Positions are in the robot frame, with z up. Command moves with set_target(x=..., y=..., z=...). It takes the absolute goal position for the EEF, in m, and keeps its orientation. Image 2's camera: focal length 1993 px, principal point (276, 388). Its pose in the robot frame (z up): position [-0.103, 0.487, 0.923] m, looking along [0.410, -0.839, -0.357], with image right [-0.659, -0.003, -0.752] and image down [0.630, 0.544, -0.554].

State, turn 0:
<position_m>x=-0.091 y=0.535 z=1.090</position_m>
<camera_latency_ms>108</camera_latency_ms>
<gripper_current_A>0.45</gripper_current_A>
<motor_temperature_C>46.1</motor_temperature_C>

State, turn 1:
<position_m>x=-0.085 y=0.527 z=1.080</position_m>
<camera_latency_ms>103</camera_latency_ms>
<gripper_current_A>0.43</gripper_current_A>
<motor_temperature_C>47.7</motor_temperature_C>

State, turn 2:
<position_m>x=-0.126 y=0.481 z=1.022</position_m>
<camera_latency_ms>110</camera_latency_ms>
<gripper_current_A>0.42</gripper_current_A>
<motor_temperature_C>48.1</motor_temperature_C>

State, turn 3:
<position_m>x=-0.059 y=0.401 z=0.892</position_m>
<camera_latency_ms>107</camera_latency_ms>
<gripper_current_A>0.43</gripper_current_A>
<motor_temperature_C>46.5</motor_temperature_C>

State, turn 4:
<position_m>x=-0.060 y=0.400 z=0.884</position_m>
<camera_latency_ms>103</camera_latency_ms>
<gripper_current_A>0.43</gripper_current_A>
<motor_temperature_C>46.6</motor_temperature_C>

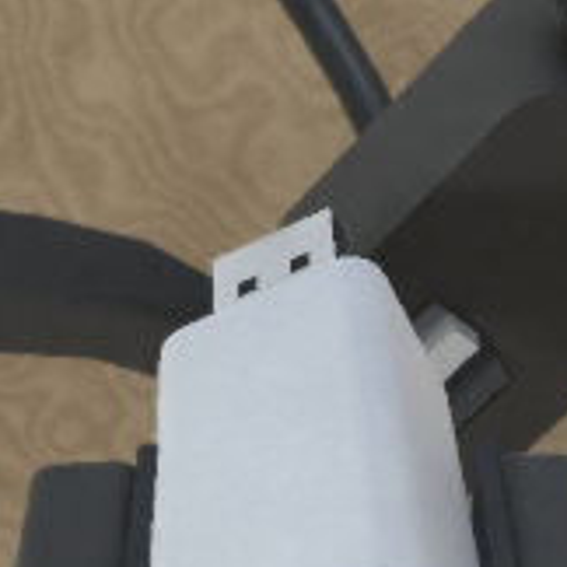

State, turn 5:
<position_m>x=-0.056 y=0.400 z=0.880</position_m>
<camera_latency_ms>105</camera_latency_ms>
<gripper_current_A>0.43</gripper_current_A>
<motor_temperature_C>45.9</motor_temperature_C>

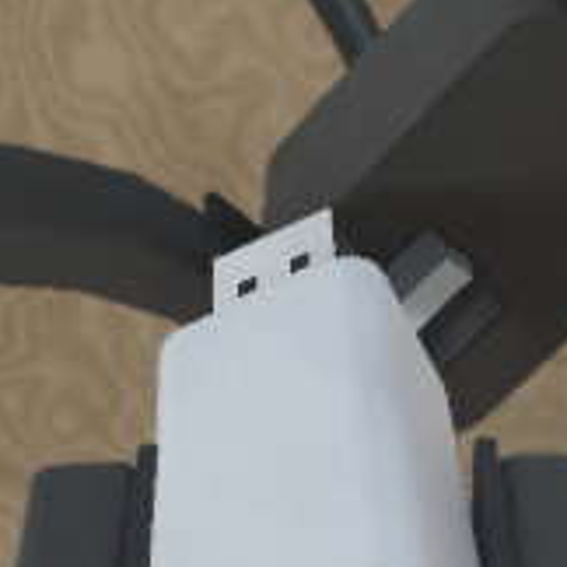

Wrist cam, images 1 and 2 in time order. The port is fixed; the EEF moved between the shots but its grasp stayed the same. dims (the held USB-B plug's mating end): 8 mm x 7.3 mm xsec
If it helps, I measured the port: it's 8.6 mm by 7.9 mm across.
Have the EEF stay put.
set_target(x=-0.056, y=0.400, z=0.880)

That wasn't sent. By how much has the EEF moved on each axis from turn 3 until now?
x=0.003 y=-0.001 z=-0.012
